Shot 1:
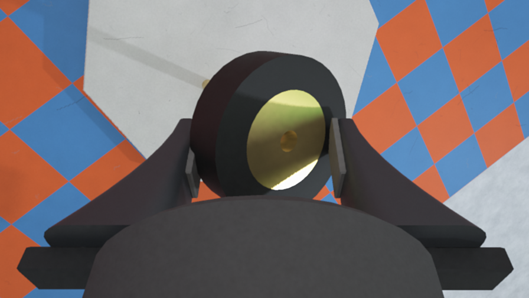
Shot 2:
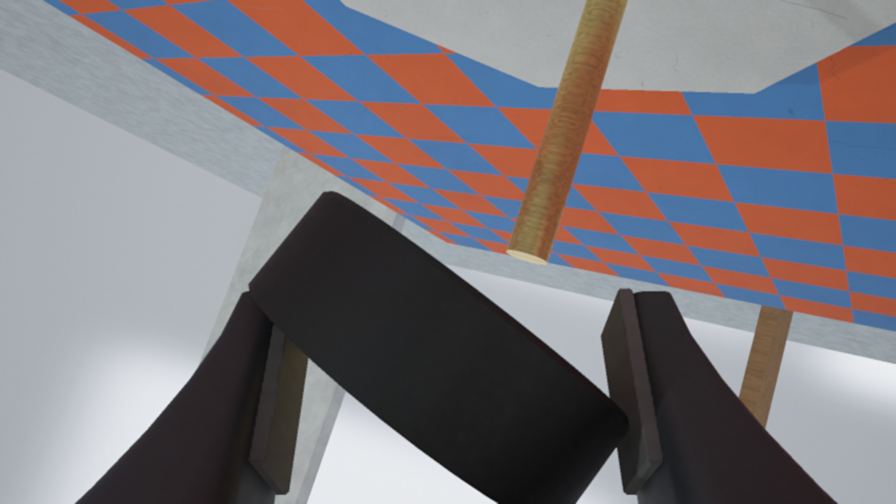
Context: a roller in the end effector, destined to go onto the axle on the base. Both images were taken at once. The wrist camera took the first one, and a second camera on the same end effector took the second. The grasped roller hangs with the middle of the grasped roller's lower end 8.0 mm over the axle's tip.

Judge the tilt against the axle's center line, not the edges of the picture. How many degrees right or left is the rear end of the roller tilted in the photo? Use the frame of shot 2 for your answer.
20° left.

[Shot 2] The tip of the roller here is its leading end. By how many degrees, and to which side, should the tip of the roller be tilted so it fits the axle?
20° to the left

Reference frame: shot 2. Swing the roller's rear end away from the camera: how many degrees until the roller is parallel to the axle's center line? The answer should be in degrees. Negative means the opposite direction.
-1

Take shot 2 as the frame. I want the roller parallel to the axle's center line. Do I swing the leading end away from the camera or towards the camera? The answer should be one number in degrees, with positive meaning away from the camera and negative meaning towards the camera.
1

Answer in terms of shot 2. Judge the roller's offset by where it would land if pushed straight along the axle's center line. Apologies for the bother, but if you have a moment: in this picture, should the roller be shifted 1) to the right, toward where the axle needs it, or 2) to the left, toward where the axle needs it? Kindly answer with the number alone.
1

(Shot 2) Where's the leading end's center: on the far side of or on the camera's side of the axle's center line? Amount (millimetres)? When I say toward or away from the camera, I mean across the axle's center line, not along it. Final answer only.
Far side, 0.4 mm

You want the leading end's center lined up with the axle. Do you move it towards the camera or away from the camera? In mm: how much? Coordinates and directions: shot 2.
Towards, 0.4 mm

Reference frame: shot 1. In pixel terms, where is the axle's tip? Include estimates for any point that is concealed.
(238, 124)

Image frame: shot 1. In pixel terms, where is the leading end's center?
(258, 129)

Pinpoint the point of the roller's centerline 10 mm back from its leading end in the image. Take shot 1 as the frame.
(278, 137)

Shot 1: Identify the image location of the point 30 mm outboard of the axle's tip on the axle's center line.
(265, 159)

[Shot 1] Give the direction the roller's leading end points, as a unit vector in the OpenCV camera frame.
[-0.61, -0.27, 0.75]

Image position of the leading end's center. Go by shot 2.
(475, 305)

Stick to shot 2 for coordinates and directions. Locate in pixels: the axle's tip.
(526, 257)

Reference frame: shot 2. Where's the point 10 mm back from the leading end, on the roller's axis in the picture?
(428, 366)

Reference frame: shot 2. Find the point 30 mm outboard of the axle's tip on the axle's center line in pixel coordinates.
(455, 485)

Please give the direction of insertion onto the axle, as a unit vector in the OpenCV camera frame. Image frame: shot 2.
[0.31, -0.94, 0.16]

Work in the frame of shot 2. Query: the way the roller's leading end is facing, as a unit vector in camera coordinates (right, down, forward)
[0.61, -0.79, 0.10]

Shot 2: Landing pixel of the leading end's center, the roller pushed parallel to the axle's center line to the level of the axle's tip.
(493, 247)

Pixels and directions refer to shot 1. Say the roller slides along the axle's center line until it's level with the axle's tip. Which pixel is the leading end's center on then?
(251, 121)

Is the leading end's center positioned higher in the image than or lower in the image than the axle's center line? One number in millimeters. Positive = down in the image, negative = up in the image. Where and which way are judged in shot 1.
-0.6

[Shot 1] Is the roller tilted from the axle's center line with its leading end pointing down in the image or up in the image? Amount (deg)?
Down, 2°

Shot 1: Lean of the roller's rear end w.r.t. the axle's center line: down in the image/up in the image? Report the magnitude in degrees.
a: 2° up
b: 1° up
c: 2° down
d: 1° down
a
